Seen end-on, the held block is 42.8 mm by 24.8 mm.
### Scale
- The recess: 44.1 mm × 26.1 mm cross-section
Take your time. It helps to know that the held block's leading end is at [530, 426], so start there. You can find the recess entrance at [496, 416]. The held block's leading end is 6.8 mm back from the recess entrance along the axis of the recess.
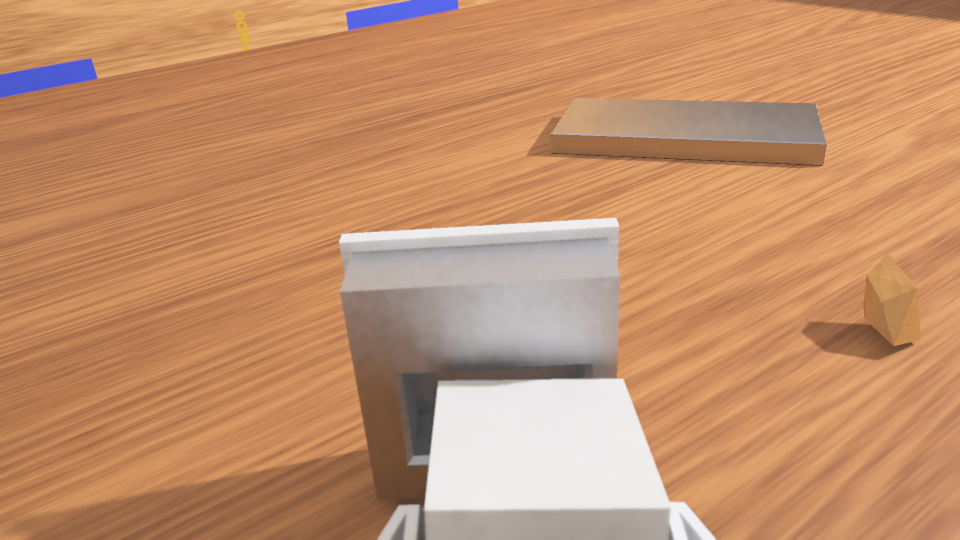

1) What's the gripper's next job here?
Swing the held block's back end 9° away from the camera, pivoting on its leading end. Twist it 3° counterclockwise, as seen from its back end. Shift the held block 8.1 mm left and 2.1 mm away from the camera. Then slide it straight in.
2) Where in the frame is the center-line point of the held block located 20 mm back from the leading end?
[536, 476]
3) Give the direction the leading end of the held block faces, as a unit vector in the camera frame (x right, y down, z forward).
[0.00, -0.35, 0.94]
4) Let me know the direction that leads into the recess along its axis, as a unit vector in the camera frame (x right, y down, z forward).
[0.00, -0.49, 0.87]
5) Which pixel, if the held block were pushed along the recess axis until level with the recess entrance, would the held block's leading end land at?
[528, 407]
